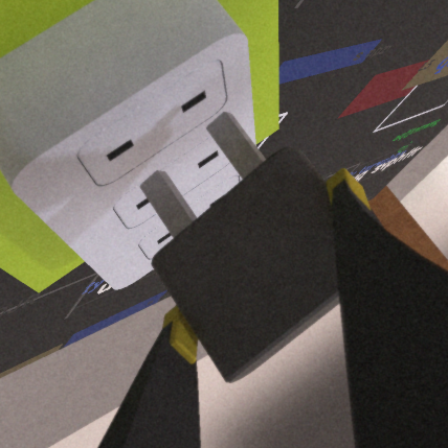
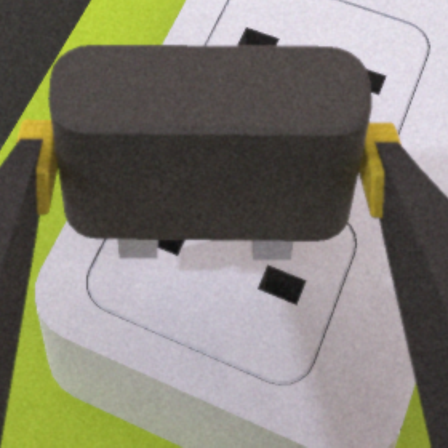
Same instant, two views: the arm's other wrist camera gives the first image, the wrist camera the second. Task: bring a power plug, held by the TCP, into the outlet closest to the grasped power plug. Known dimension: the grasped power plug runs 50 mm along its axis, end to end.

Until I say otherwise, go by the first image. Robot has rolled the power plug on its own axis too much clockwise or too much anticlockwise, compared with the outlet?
anticlockwise
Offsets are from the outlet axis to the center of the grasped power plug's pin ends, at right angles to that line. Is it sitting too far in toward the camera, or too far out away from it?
Too far in toward the camera
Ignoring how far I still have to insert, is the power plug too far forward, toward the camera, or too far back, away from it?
It's too far forward.
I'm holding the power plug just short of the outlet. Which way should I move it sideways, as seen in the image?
Left.
